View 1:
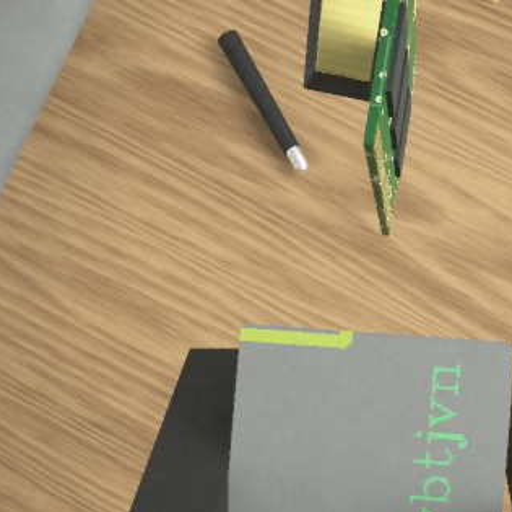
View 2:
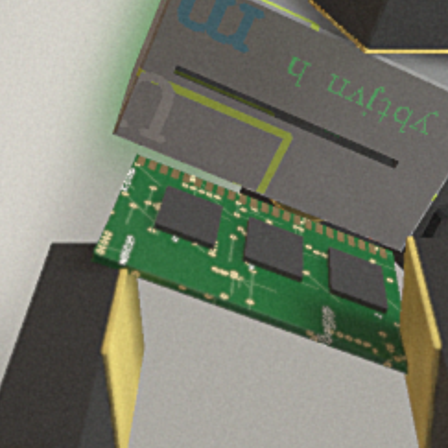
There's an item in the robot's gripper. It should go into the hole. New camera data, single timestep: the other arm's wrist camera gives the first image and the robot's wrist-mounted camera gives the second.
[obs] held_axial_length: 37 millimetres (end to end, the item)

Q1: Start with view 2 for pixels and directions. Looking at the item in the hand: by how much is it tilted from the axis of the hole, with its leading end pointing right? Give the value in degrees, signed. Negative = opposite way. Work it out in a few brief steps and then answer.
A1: Leading end at [265, 207]
30 mm back along its center line: [258, 292]
If it were straight, that would be at [266, 307]
The difference has a component of 7.6 px left
At about 6.91 px/mm, that's 7.6 / 6.91 = 1.1 mm
Its back end leans asin(1.1 / 30) = 2° that way, so its leading end points right
=> 2

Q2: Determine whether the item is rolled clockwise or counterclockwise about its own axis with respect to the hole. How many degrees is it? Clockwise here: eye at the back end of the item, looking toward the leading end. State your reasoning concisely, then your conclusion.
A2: Across its leading end, its midline runs from [137, 158] to [388, 254]
Matched to the hole, that would run from [140, 152] to [384, 259]
So it's rolled about 3° counterclockwise
=> 3° counterclockwise

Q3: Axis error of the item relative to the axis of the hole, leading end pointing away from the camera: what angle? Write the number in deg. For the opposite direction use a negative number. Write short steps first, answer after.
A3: Leading end at [265, 207]
30 mm back along its center line: [258, 292]
If it were straight, that would be at [266, 307]
The difference has a component of 15.4 px towards the camera
At about 5.7 px/mm, that's 15.4 / 5.7 = 2.7 mm
Its back end leans asin(2.7 / 30) = 5° that way, so its leading end points away from the camera
=> 5

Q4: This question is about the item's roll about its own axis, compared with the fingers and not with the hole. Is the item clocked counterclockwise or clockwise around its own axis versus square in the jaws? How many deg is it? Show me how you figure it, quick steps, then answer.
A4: Across its leading end, its midline runs from [137, 158] to [388, 254]
Square in the fingers, that would run from [131, 207] to [400, 207]
So it's rolled about 23° clockwise
=> 23° clockwise

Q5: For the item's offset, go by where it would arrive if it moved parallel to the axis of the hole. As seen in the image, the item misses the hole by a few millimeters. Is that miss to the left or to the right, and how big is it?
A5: To the left, 4.8 mm

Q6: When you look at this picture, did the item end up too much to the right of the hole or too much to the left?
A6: left

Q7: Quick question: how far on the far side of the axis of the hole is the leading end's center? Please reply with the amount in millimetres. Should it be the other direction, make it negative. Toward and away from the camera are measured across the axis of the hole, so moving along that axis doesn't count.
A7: 4.4

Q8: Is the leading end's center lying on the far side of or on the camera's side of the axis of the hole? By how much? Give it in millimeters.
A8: 4.4 mm to the far side
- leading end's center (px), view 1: [378, 197]
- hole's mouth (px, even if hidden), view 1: [399, 352]
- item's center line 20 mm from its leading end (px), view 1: [395, 88]
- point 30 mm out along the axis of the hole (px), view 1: [413, 177]
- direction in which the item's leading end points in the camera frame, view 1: [-0.15, 0.98, -0.08]
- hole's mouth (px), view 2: [289, 118]
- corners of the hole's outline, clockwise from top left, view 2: [177, 65], [398, 161], [394, 168], [173, 73]
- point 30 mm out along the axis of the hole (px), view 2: [294, 192]
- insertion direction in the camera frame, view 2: [-0.02, -0.55, 0.84]
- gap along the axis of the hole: 26.8 mm
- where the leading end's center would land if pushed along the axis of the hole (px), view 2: [265, 140]
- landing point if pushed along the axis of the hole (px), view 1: [365, 351]

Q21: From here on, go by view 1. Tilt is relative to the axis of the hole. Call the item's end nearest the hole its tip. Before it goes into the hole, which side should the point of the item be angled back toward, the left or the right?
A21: It should be angled back toward the right.
